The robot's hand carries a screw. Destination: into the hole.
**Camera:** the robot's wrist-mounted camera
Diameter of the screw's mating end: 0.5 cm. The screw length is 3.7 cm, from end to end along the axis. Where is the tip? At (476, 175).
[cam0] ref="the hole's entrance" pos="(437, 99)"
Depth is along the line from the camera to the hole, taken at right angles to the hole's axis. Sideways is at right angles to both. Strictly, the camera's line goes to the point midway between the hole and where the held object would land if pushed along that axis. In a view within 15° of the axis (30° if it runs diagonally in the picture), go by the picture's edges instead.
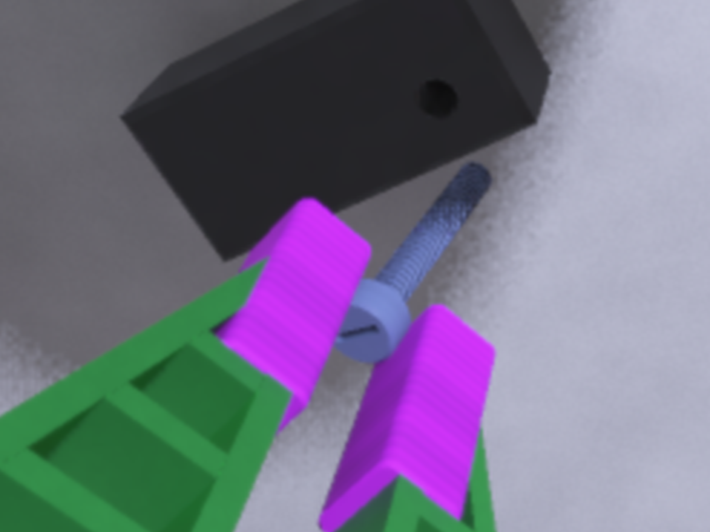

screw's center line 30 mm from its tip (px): (384, 298)
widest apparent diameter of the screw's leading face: 35 px
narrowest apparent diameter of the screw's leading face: 26 px
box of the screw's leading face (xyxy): [461, 160, 492, 190]
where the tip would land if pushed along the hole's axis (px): (499, 109)
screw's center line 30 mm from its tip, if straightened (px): (440, 283)
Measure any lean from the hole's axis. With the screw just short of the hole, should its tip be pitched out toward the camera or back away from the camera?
Back away from the camera
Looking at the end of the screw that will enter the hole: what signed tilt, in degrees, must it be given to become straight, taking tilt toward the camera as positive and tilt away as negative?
-11°
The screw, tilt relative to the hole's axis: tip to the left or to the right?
right
